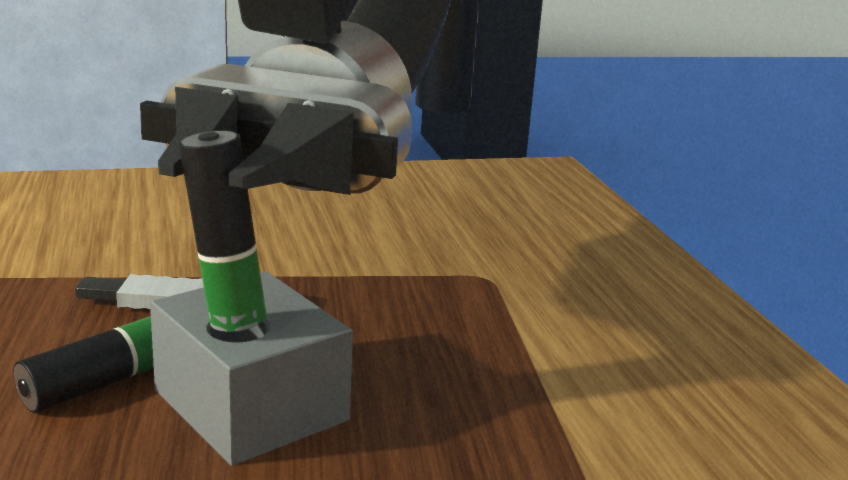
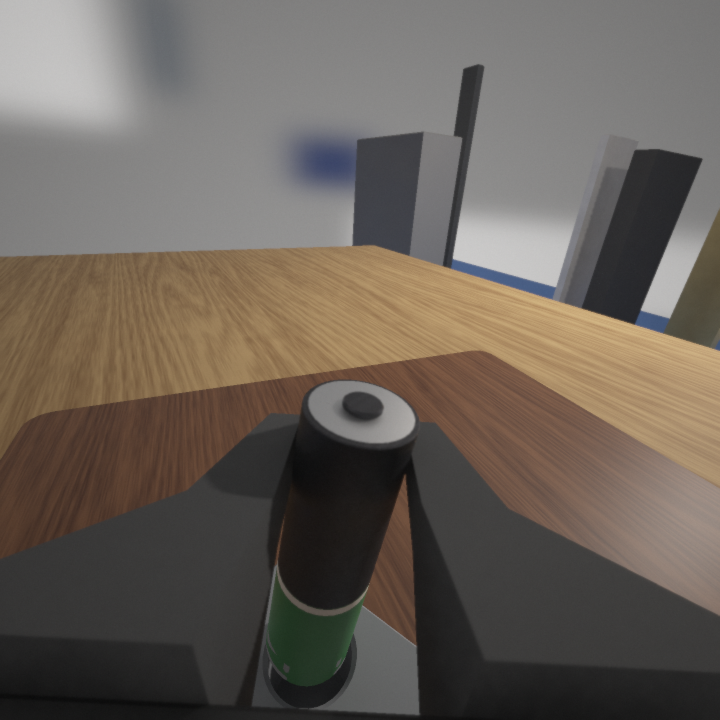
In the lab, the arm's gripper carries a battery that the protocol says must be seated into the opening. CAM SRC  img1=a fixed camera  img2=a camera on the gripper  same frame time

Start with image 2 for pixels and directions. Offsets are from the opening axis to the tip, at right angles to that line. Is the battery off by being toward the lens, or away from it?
Away from the lens, 1.7 mm.
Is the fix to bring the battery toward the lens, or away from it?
Toward the lens, 1.7 mm.
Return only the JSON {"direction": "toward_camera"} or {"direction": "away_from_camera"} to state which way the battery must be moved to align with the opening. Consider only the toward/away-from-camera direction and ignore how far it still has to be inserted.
{"direction": "toward_camera"}
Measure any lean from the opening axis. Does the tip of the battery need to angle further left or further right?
Further right
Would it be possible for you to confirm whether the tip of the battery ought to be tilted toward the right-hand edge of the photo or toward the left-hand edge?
It ought to be tilted toward the right-hand edge.
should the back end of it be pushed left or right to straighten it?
left
